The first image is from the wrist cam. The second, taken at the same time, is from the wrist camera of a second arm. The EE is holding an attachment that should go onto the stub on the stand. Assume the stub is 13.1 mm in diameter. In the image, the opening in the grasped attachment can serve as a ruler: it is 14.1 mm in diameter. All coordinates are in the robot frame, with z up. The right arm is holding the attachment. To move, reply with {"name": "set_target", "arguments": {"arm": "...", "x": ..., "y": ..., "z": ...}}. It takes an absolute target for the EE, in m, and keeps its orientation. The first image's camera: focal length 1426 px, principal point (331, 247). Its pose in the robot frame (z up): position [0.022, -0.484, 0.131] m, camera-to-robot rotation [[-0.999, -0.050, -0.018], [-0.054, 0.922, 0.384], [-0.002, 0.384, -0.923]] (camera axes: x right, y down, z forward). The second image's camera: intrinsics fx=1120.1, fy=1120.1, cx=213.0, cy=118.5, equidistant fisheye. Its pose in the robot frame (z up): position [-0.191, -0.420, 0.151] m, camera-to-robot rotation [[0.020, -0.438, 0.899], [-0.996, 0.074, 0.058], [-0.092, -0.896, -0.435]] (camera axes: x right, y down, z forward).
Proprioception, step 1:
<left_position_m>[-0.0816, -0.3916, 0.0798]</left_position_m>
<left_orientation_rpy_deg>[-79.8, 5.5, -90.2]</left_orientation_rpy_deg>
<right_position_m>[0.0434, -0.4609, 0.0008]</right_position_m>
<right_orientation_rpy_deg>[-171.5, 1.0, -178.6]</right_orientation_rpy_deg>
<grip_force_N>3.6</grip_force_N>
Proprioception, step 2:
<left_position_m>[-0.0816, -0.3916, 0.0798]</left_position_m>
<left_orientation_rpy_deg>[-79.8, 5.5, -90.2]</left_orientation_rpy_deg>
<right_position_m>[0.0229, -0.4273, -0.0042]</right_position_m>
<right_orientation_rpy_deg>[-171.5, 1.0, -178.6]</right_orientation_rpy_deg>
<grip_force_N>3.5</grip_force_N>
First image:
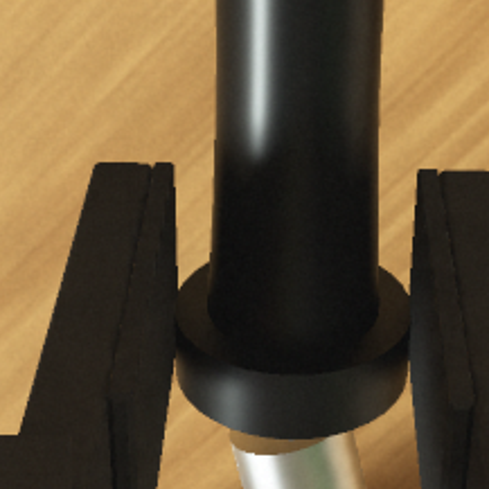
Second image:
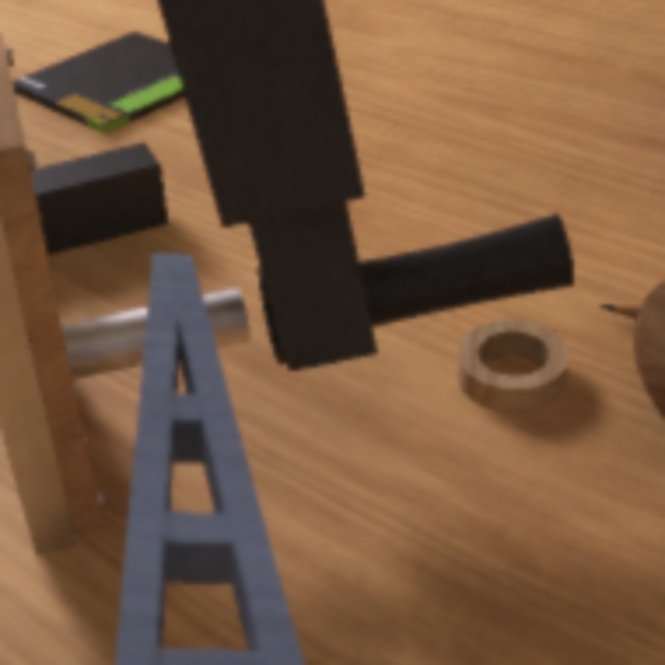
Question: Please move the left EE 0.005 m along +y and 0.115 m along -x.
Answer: {"name": "set_target", "arguments": {"arm": "left", "x": -0.1966, "y": -0.3866, "z": 0.0798}}
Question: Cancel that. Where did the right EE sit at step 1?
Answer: [0.0434, -0.4609, 0.0008]
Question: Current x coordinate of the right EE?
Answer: 0.0229 m
